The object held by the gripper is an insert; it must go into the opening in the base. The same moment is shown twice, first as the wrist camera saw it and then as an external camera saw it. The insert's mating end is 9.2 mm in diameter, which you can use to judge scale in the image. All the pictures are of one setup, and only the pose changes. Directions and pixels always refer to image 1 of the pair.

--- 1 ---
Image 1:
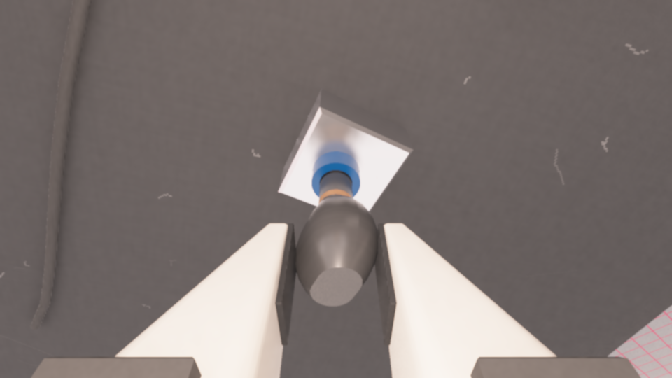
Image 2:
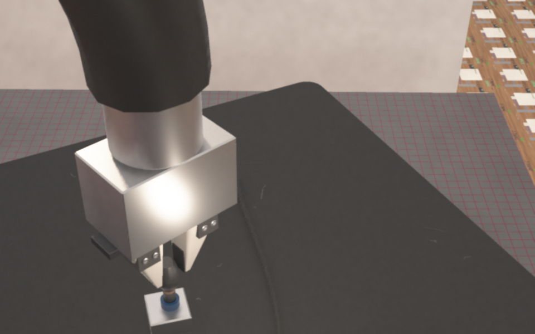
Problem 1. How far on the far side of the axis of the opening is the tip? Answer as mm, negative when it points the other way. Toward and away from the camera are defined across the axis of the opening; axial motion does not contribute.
0.0
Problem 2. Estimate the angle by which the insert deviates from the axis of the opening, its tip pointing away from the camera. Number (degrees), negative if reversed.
0
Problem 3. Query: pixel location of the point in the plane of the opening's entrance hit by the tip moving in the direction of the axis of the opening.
(336, 183)
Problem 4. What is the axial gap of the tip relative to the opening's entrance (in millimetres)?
0.7

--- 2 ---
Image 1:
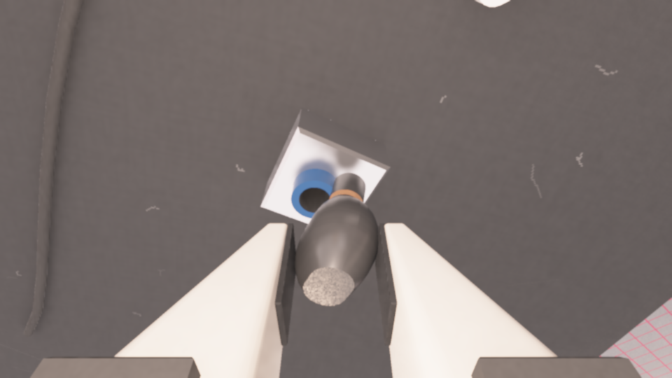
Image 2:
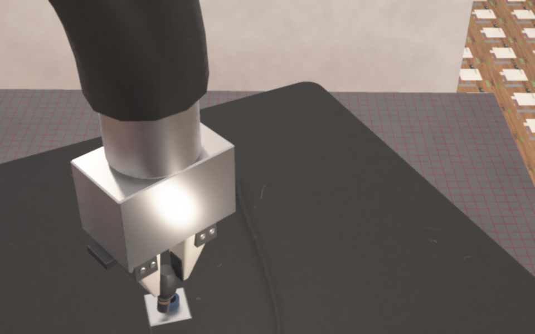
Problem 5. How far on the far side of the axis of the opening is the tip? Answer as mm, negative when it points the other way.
-6.2
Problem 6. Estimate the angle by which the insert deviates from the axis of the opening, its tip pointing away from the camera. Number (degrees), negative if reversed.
0
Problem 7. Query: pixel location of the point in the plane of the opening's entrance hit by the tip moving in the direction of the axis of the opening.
(349, 183)
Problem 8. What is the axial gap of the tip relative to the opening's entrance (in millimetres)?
0.8
